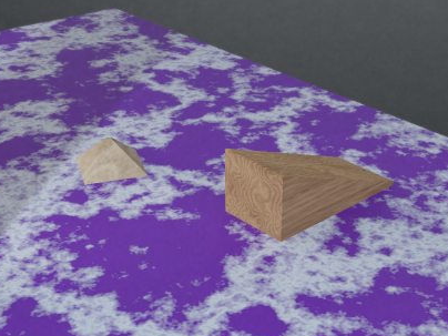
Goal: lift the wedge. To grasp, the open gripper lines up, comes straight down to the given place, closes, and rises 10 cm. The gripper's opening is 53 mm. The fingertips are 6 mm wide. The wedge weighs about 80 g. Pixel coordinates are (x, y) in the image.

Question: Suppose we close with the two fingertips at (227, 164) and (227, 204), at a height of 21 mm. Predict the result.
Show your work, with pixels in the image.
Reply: Way in: clear.
The fingers overlap it by 23 mm from their tips.
They meet a corner or a slope.
That's too steep for friction to hold.
Answer: It slips out as the fingers close.
